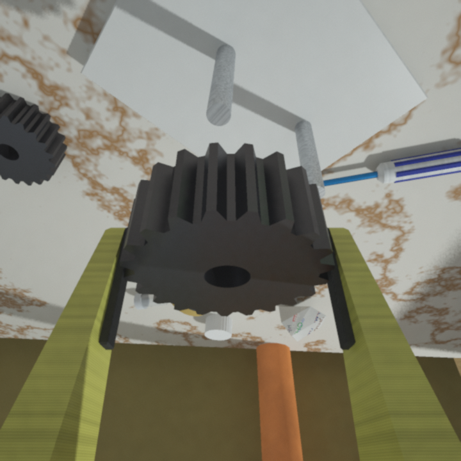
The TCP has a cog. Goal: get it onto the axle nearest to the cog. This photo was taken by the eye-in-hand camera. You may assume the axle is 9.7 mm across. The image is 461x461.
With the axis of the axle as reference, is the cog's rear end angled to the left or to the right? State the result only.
Right
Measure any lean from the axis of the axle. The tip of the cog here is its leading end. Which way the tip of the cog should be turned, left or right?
It should be turned to the right.
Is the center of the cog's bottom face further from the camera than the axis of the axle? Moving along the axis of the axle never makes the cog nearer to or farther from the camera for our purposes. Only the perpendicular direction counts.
Yes
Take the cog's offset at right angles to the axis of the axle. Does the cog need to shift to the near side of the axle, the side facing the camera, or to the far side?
near
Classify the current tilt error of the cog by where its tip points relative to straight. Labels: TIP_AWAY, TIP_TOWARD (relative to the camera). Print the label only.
TIP_TOWARD
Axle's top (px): (218,114)
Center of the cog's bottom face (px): (227,216)
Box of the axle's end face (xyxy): [206, 103, 230, 126]
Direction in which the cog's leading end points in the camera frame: [0.00, -0.81, 0.59]
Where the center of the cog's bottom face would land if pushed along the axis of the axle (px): (233,131)
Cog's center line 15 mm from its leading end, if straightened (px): (224,255)
